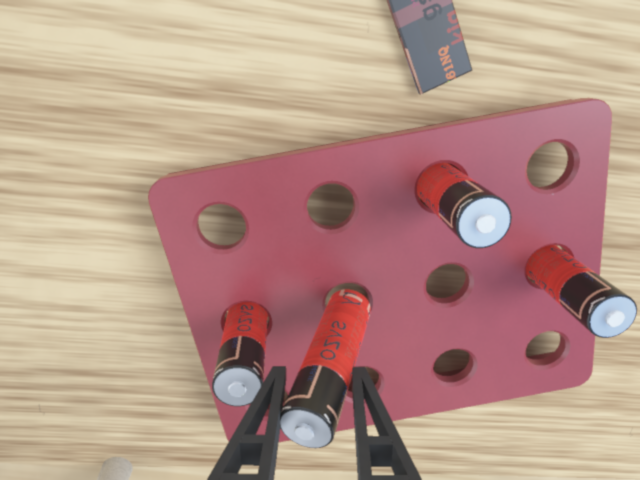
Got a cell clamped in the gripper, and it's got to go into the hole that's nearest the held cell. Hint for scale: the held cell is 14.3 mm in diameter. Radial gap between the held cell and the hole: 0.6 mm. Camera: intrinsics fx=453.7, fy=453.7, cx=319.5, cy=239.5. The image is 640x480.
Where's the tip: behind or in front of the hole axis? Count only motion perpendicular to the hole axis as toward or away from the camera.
in front
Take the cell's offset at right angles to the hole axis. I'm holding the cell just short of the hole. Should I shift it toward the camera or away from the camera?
I should shift it away from the camera.
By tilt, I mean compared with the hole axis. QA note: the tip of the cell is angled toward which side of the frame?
Right
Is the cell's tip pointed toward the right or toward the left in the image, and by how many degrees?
Toward the right, 21.2°
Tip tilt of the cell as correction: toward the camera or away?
As correction, the tip should be tilted 2.6° away from the camera.
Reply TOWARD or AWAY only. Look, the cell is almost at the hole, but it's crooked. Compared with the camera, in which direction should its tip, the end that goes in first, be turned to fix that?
AWAY
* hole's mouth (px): (347, 304)
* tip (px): (349, 306)
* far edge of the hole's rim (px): (352, 322)
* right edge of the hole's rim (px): (369, 298)
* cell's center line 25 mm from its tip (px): (331, 358)
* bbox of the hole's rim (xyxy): [325, 284, 369, 323]
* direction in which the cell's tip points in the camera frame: [0.27, -0.48, 0.84]
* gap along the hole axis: 5 mm
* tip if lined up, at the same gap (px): (349, 311)
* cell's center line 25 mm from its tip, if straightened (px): (361, 351)
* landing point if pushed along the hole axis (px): (348, 299)
